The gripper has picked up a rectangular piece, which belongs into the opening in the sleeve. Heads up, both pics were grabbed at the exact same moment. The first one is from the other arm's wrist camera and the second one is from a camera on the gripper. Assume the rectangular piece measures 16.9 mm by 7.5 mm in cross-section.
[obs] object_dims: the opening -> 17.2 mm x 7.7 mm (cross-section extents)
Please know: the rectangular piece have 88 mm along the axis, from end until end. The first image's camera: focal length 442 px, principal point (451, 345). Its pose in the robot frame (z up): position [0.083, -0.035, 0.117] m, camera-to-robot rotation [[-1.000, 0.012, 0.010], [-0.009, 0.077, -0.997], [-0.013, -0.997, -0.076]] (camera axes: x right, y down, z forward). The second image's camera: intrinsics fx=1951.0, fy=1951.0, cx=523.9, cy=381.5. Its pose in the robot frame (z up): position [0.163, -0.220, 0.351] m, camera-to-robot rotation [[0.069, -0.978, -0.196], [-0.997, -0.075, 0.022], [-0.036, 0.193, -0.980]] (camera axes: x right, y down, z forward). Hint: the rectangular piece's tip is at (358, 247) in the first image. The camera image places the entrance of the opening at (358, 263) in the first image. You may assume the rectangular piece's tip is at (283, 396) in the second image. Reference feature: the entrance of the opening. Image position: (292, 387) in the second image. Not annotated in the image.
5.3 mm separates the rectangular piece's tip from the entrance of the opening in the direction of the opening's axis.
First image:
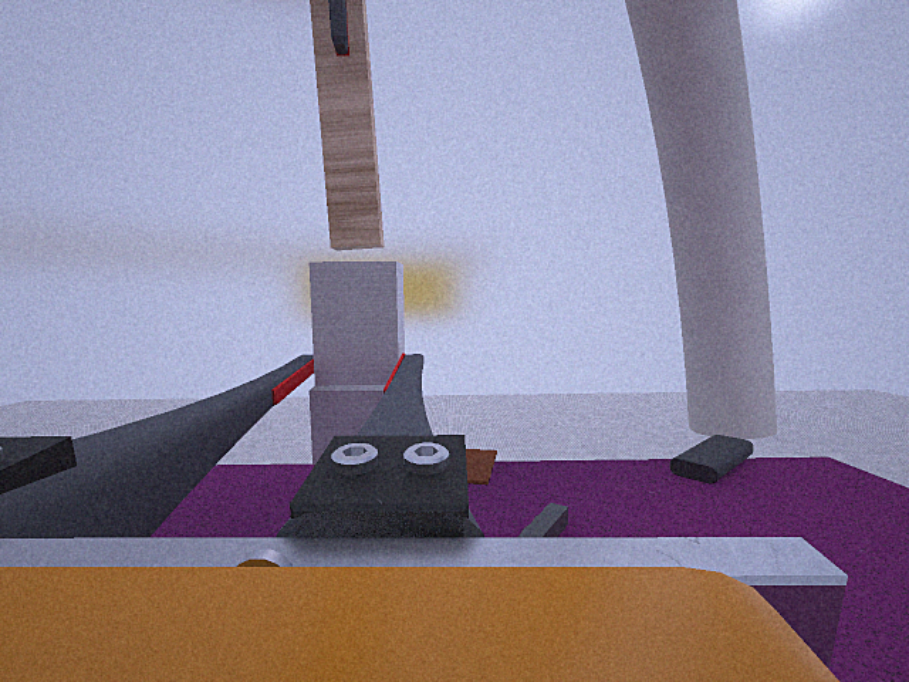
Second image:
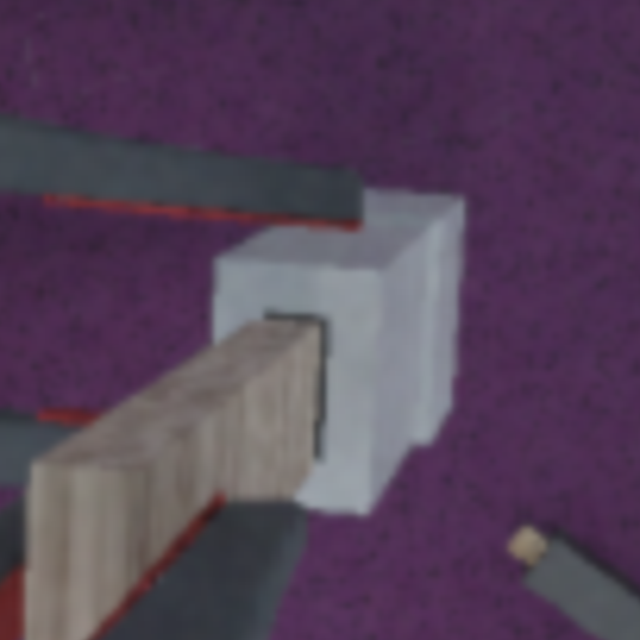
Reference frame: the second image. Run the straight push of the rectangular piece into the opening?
Not yet. Tilt the rectangular piece's tail end 3.1° to the left and 3.2° toward the bottom of the picture, pivoting on its tip. Then guide it straight in.
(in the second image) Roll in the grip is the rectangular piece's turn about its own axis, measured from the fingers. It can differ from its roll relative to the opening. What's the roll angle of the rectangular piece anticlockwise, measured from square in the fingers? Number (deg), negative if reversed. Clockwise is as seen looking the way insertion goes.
-2.7
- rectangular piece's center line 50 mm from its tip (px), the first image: (346, 96)
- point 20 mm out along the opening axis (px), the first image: (357, 203)
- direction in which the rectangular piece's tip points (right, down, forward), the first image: [0.07, 1.00, 0.07]
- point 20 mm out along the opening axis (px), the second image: (254, 425)
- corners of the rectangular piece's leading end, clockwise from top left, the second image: (253, 318), (320, 323), (312, 472), (245, 467)
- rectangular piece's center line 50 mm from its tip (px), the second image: (193, 482)
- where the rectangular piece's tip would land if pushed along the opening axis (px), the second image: (292, 386)
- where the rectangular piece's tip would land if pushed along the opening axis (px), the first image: (358, 263)
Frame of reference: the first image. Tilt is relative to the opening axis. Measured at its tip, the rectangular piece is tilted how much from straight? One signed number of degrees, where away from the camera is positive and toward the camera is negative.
-3.5°
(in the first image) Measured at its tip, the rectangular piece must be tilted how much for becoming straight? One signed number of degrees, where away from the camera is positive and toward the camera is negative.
+3.5°
